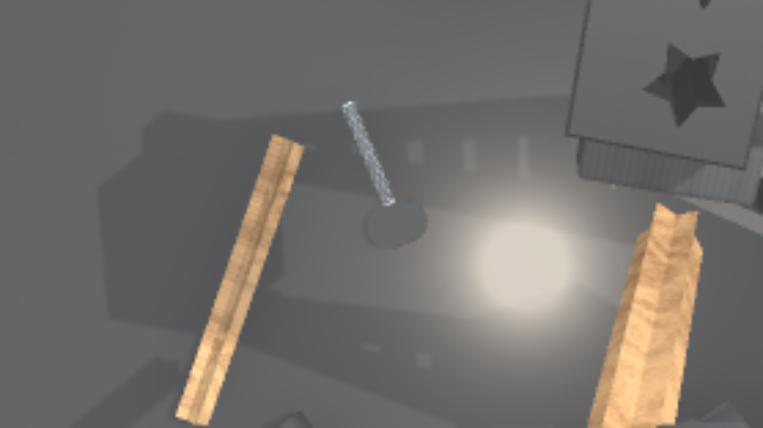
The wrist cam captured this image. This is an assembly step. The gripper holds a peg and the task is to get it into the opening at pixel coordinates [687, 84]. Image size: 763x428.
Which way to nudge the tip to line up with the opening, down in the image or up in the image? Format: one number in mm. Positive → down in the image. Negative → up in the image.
-18.4
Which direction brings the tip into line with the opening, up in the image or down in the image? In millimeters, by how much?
18.4 mm up
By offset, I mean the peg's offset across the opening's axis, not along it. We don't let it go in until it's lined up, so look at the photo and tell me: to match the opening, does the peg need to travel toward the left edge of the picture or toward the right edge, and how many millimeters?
Toward the right edge, 1.7 mm
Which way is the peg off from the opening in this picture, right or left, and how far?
Left, 1.7 mm
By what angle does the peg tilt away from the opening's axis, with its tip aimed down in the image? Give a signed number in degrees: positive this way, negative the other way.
-4
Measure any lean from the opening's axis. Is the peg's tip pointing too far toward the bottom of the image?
No
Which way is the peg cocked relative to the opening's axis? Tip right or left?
right
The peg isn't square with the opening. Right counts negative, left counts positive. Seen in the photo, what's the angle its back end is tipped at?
6°
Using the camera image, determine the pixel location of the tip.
(672, 233)
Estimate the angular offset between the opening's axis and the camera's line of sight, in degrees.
12
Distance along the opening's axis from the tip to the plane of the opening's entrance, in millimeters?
Unclear from nearly end-on: roughly 0 to 9 mm. A look from the side would help.
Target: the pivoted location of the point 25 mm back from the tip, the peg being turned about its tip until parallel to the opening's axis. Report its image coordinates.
(678, 299)
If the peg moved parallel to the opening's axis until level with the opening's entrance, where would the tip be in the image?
(671, 225)
